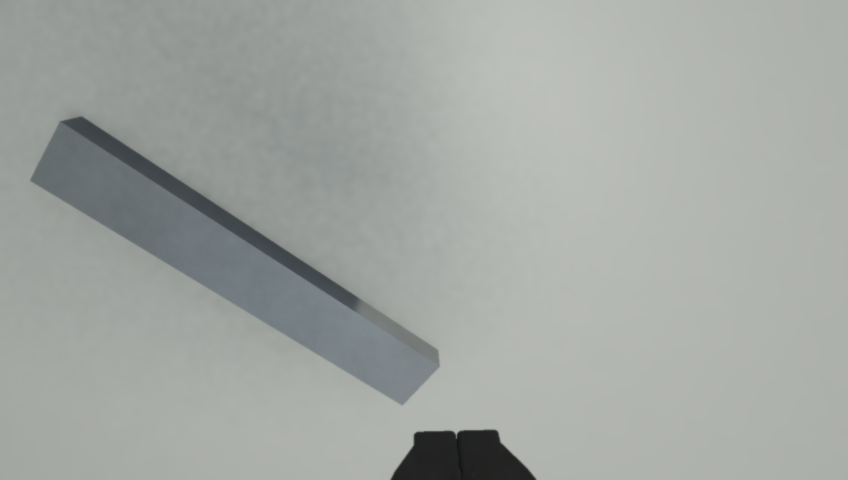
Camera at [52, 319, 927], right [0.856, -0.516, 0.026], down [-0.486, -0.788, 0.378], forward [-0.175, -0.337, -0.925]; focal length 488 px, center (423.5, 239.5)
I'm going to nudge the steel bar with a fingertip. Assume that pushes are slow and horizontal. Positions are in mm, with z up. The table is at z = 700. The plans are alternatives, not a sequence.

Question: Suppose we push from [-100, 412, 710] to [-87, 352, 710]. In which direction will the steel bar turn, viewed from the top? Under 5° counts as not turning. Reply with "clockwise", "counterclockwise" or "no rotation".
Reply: no rotation

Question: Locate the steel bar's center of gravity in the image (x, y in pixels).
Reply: [257, 275]

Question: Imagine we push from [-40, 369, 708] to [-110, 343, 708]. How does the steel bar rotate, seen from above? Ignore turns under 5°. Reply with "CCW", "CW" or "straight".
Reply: CCW

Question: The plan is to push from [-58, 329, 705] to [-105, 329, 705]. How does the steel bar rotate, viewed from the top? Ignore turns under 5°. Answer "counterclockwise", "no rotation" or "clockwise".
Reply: counterclockwise

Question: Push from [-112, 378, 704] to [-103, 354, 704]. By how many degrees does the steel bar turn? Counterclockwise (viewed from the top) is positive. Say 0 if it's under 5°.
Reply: 0
